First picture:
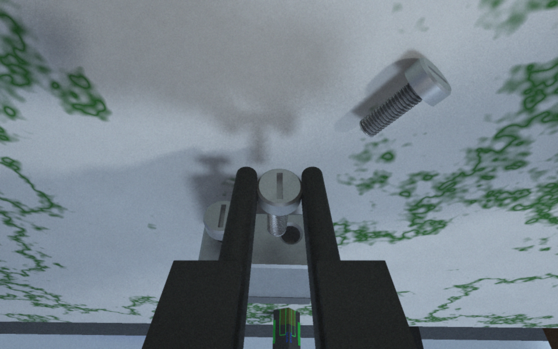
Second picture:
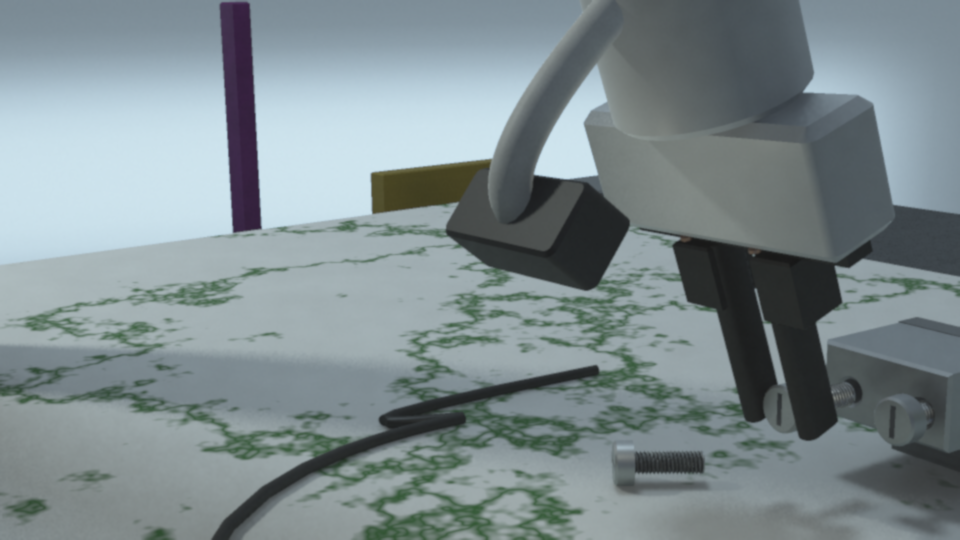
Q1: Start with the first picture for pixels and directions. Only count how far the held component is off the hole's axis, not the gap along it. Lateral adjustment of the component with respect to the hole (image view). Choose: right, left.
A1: Right
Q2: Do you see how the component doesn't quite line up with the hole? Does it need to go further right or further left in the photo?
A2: It needs to go further right.
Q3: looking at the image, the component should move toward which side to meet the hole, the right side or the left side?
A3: the right side
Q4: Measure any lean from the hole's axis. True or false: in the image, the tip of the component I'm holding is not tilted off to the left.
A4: False
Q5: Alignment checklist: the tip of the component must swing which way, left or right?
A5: right
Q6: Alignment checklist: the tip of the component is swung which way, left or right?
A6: left
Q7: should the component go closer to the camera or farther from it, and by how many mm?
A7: farther from the camera, 3.3 mm
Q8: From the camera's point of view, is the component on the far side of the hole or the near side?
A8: The near side
